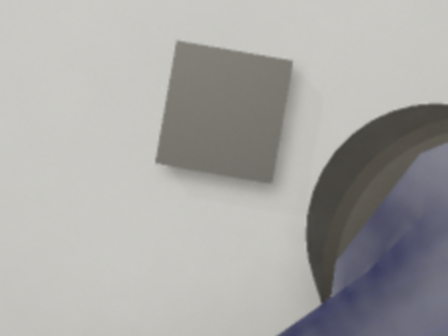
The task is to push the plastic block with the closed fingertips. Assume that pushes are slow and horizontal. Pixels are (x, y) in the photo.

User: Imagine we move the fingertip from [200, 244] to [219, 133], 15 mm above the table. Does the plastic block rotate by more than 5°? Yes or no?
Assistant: No
